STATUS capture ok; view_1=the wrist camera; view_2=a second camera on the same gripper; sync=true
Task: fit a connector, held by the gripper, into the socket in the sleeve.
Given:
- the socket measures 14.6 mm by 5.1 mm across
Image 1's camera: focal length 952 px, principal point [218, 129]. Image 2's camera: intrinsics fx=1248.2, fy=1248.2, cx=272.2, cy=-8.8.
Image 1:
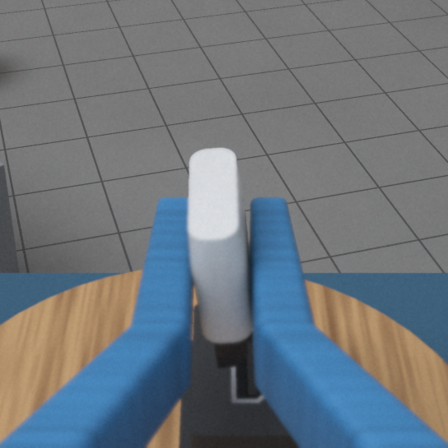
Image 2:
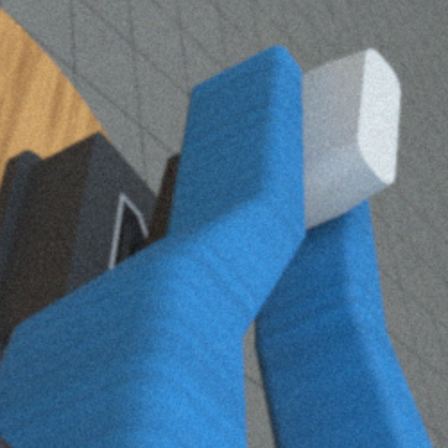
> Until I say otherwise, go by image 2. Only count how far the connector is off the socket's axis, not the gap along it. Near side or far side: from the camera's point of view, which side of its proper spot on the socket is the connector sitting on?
Near side
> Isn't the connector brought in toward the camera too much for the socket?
Yes
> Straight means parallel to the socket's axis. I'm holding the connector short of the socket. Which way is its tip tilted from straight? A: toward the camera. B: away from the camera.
B
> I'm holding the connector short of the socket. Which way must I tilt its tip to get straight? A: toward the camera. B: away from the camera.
A
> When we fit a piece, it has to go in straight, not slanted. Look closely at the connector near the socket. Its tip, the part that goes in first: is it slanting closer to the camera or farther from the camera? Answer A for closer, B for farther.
B
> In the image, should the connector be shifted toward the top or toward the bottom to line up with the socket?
Toward the bottom
